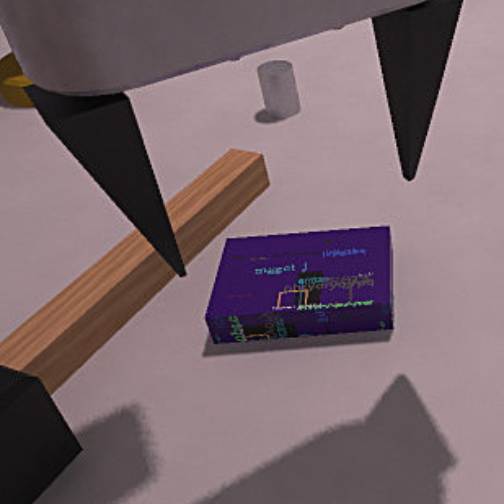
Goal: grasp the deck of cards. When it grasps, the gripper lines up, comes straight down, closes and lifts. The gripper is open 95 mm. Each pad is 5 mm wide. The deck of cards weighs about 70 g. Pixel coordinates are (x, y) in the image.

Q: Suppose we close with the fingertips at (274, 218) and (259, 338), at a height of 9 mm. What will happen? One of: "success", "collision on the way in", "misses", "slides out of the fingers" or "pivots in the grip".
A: success
